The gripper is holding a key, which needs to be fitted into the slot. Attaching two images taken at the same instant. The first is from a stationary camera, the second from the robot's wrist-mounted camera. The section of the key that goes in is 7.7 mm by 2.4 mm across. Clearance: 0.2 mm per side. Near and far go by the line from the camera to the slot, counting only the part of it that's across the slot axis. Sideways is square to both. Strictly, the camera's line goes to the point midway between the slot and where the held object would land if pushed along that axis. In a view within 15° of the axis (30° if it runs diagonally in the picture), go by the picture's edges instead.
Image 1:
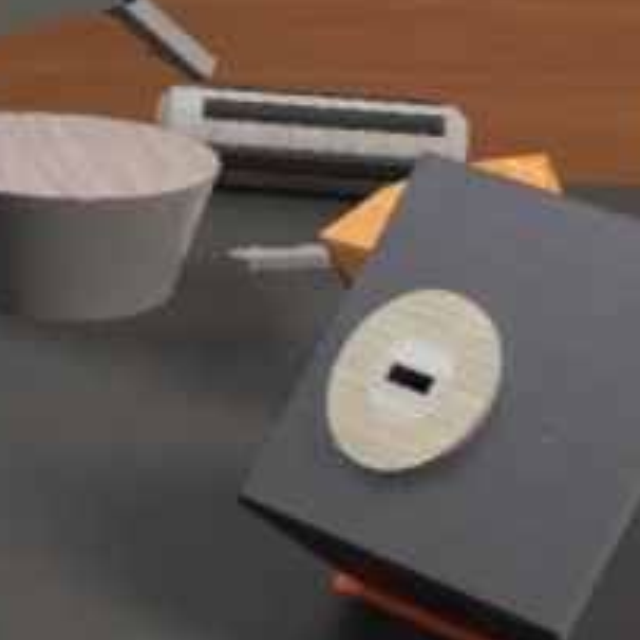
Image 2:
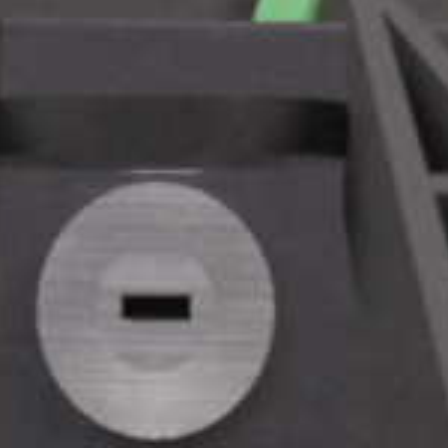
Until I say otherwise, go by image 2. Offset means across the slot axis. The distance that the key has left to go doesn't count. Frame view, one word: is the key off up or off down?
up

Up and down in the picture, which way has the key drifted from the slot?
Up

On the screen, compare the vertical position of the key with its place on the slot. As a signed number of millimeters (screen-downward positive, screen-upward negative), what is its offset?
-13.6 mm
